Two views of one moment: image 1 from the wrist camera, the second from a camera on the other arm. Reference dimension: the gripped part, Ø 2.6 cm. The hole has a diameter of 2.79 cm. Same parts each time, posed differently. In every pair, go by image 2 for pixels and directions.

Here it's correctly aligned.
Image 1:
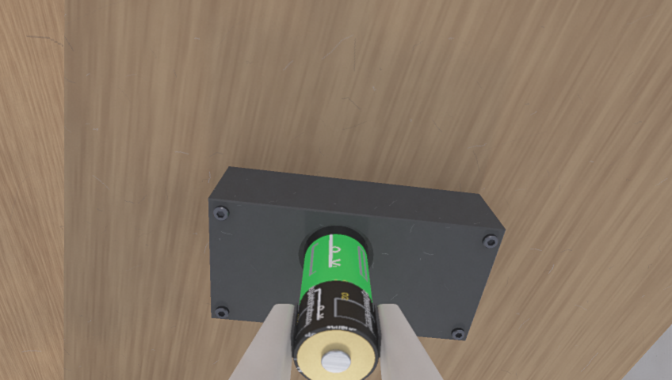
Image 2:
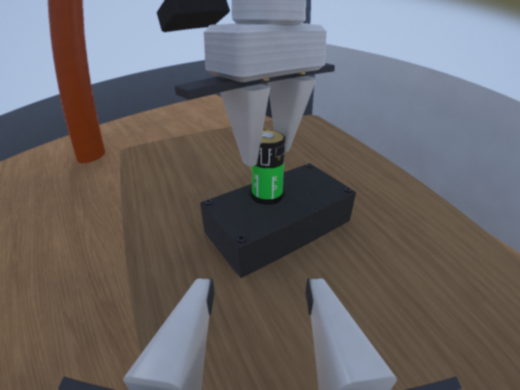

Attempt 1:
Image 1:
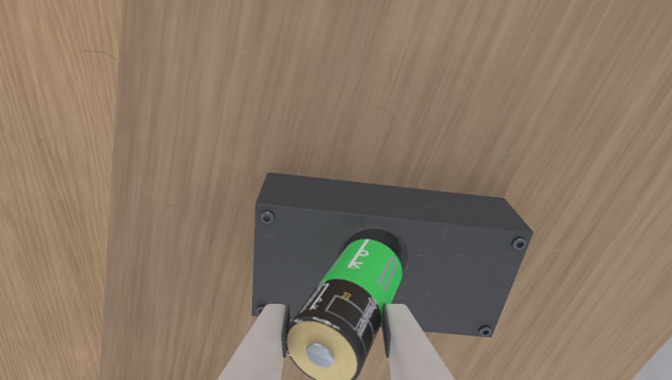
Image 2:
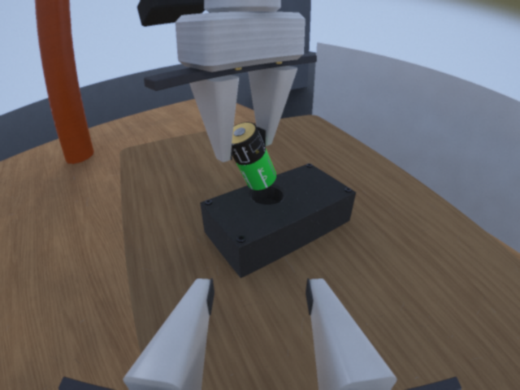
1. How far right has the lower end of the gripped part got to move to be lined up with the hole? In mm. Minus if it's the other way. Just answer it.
5
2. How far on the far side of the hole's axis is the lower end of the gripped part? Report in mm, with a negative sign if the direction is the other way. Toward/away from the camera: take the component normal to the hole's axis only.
2
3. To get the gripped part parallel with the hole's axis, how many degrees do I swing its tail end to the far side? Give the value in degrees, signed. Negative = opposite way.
14
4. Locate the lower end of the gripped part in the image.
(261, 178)
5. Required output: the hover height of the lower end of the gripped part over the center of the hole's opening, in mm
14 mm

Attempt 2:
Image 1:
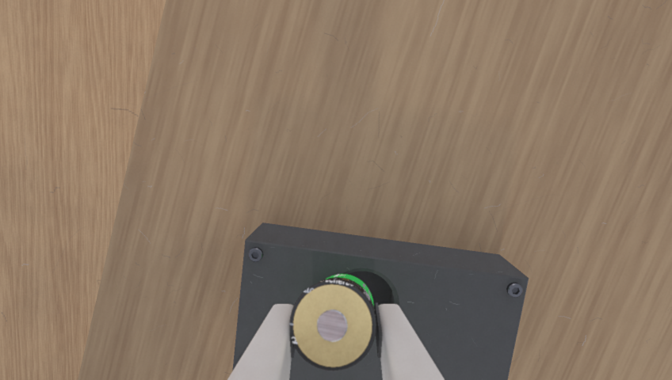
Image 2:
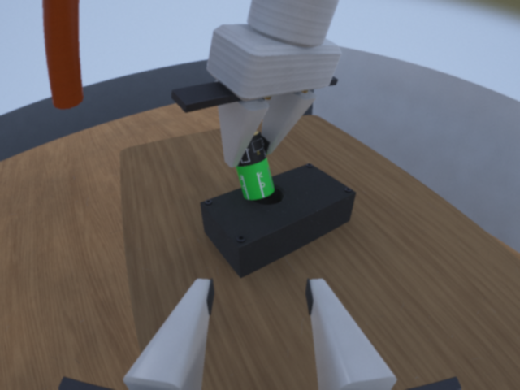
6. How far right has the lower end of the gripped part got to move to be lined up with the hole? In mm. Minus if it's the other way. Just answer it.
7
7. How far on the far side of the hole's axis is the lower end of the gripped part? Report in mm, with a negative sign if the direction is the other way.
-5
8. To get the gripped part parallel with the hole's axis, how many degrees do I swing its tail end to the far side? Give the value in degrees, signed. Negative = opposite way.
-12
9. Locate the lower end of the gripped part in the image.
(259, 193)
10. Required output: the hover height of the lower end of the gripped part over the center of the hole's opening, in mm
4 mm
